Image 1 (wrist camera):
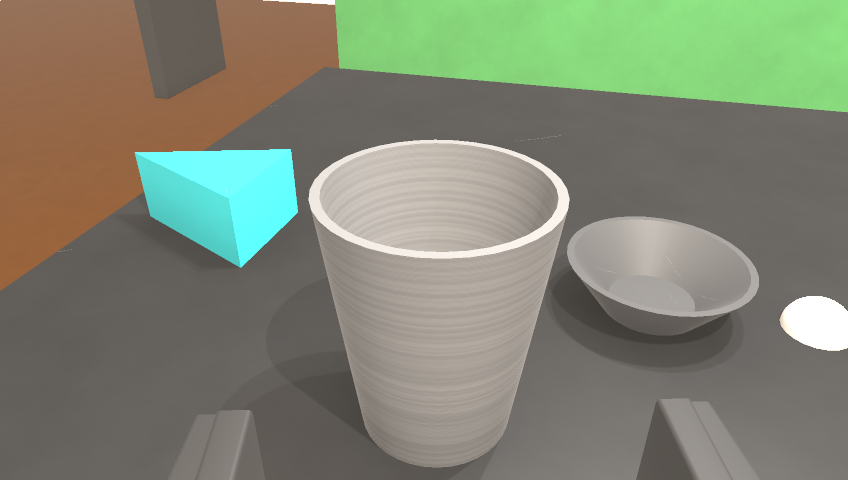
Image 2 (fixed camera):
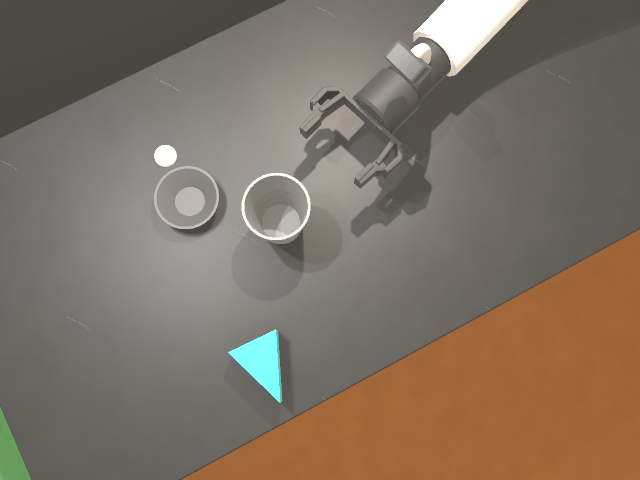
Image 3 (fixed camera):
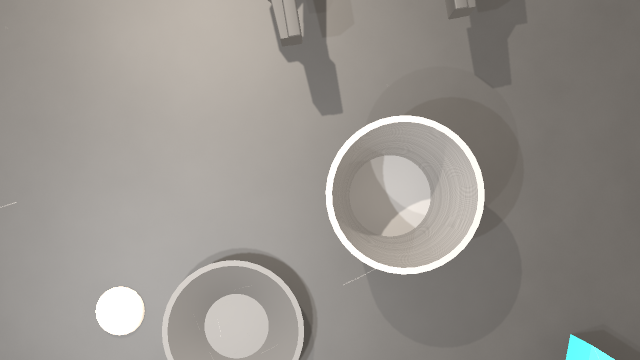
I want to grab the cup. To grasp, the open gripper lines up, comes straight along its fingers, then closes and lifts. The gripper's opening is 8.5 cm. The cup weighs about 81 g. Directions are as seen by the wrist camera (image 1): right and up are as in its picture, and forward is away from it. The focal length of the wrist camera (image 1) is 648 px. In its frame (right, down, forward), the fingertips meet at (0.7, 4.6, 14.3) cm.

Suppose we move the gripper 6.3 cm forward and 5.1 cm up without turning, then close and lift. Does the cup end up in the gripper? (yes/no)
yes

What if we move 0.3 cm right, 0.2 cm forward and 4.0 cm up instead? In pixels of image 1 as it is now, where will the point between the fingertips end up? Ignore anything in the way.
(469, 267)

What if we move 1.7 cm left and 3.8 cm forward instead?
(389, 402)

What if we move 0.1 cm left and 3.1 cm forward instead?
(444, 409)

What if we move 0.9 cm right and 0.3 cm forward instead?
(494, 441)

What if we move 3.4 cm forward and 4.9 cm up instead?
(448, 228)

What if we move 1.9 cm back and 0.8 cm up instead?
(459, 437)
